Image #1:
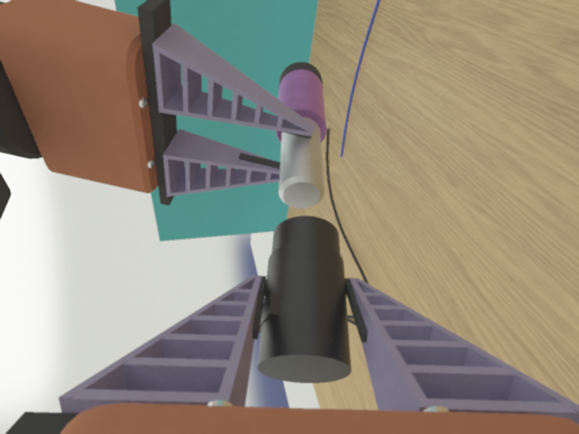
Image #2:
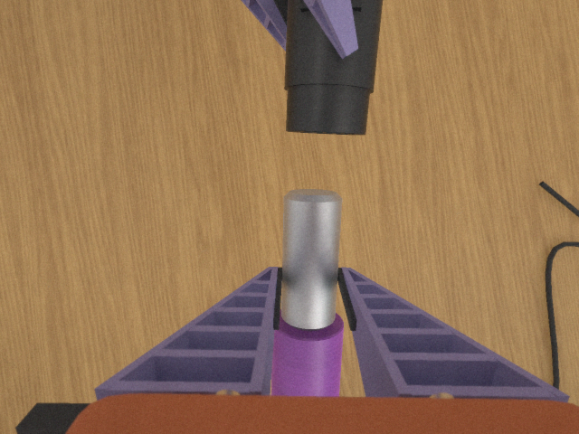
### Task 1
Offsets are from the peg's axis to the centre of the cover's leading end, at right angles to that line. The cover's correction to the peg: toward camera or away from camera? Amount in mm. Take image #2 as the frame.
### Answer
Toward camera, 2.9 mm.

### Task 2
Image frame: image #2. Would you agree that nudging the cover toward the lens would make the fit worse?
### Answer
No

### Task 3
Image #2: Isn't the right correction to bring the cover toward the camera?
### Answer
Yes

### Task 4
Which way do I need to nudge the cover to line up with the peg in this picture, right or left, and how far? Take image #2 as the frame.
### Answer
Left, 3.4 mm

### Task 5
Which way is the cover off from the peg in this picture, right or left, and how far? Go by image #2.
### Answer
Right, 3.4 mm

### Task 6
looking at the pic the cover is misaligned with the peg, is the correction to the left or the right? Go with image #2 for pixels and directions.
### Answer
to the left
